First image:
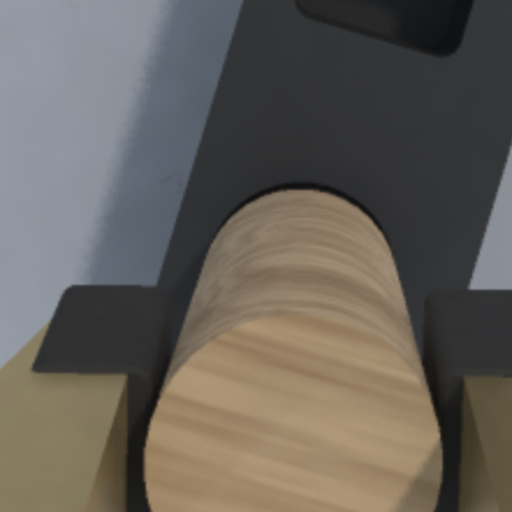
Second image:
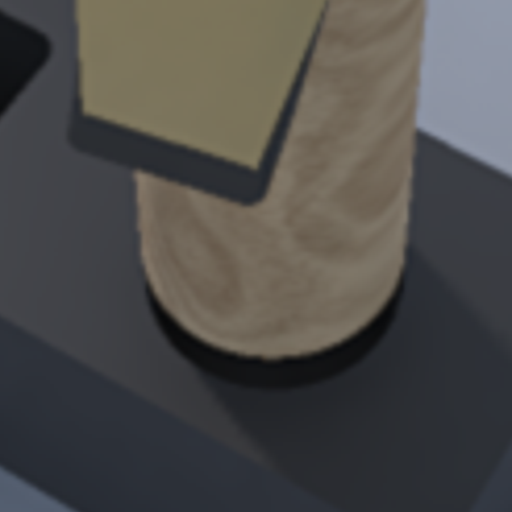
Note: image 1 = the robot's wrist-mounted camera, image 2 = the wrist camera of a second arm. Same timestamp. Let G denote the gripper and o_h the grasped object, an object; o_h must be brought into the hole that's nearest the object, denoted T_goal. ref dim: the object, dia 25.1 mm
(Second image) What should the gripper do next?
It's lined up and straight, so guide it straight in.
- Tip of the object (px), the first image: (299,287)
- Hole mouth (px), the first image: (300,277)
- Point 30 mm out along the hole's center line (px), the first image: (298,330)
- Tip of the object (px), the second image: (273,238)
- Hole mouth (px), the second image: (274,271)
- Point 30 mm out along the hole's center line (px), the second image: (275,105)
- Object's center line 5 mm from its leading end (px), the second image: (273,211)
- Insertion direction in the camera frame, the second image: [-0.02, 0.62, 0.78]
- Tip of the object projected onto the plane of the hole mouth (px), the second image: (273,272)
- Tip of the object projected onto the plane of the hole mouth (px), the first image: (299,277)
